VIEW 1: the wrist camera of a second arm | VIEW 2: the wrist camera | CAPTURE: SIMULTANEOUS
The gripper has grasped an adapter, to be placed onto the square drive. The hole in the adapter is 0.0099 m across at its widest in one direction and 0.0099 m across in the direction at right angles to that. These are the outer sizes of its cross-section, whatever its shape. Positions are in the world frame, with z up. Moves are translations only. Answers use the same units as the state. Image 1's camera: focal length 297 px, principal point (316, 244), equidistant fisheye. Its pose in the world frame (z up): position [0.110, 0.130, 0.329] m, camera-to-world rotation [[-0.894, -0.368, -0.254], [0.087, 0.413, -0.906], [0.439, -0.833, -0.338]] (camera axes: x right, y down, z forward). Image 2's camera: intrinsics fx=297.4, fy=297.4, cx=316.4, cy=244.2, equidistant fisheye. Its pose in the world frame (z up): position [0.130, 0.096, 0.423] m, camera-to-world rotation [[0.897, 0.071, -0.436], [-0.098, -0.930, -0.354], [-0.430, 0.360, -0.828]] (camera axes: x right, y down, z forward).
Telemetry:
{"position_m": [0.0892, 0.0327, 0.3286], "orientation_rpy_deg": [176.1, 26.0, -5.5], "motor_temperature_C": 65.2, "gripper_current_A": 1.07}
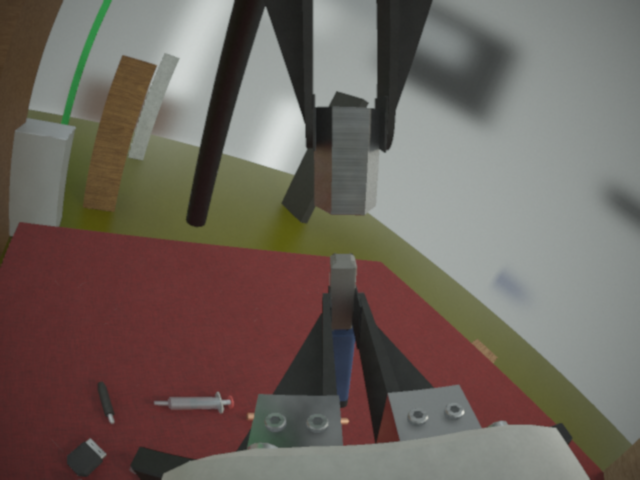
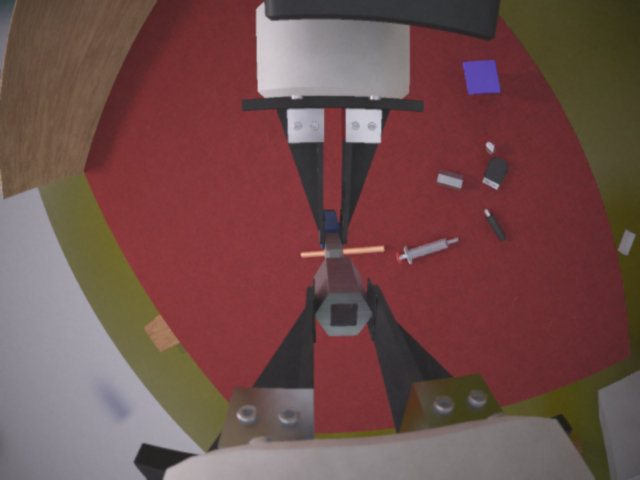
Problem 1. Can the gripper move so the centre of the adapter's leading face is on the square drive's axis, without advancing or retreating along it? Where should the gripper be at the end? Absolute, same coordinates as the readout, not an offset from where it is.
[0.0892, 0.0327, 0.3286]
